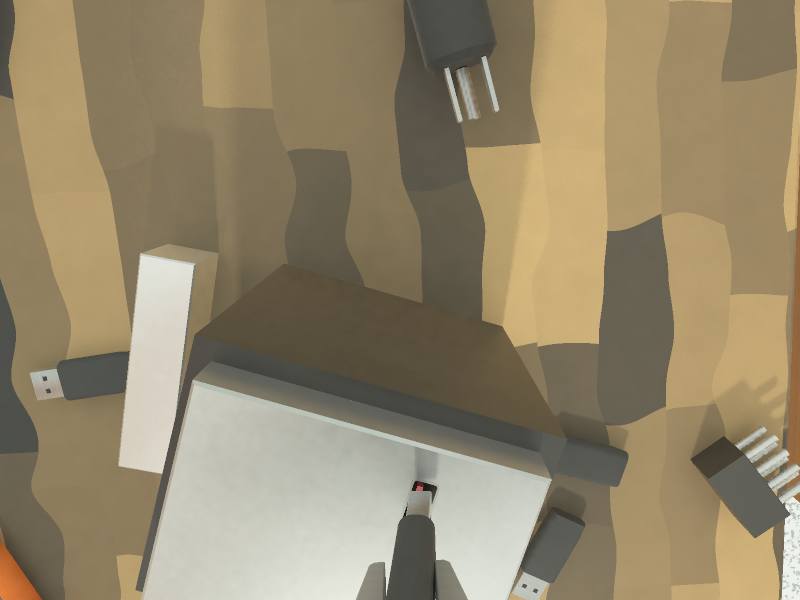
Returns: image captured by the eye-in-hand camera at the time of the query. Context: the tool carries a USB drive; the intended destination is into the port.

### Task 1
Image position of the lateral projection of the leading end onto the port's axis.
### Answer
(418, 523)
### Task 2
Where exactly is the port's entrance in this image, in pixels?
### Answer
(418, 508)
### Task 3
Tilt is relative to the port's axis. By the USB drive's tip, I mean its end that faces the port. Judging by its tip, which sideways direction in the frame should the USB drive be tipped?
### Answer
Left
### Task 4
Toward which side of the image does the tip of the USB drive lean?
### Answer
Right
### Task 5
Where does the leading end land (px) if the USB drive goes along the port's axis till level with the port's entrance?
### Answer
(420, 501)
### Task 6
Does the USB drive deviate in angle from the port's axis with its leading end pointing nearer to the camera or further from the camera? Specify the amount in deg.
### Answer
nearer, 2°
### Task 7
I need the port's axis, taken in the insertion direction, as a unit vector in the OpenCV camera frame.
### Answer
[0.01, -0.20, 0.98]
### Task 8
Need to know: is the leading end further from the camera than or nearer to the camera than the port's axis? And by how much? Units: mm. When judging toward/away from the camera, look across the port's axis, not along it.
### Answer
nearer, 1.7 mm
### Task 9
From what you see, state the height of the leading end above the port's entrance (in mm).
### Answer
6.0 mm
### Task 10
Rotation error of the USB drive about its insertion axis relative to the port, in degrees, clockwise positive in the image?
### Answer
-18
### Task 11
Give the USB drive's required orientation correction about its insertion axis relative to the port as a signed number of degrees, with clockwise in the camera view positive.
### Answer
18°
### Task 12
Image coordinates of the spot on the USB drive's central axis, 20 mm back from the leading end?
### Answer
(414, 579)
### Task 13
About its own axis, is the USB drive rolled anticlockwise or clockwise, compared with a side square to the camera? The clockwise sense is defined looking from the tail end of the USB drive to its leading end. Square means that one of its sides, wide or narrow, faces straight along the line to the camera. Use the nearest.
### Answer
anticlockwise
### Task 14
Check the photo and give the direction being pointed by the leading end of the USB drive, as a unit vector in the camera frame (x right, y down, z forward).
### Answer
[0.09, -0.23, 0.97]
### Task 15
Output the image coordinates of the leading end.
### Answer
(421, 516)
